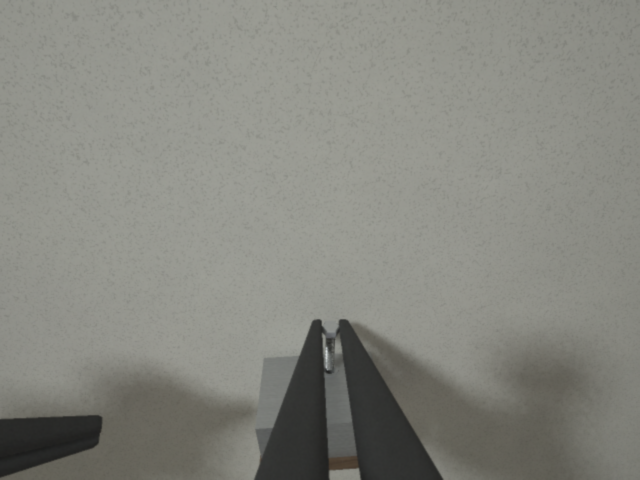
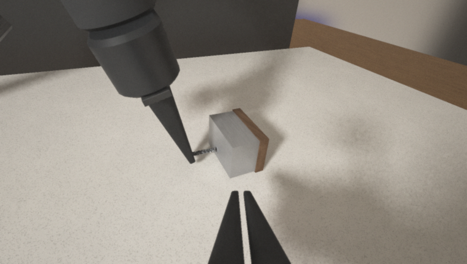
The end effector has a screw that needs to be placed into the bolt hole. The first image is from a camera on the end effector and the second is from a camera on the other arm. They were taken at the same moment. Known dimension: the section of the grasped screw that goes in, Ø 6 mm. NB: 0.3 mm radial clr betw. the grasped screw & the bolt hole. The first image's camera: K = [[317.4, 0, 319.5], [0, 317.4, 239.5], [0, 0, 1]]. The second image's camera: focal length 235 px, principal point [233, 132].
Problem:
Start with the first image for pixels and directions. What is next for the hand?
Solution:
It's lined up and straight, so push it straight in.
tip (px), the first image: [329, 366]
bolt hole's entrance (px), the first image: [329, 368]
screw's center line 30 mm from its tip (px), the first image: [330, 333]
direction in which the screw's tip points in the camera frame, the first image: [-0.01, 0.86, 0.51]
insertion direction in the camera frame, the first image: [0.02, 0.87, 0.49]
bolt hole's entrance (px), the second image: [215, 149]
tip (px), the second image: [214, 149]
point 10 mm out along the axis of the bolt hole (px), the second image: [208, 150]
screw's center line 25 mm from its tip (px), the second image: [195, 153]
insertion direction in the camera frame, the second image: [0.90, -0.20, 0.39]
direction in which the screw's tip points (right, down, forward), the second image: [0.91, -0.17, 0.38]
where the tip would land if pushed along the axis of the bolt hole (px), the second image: [215, 149]
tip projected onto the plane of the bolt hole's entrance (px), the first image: [329, 368]
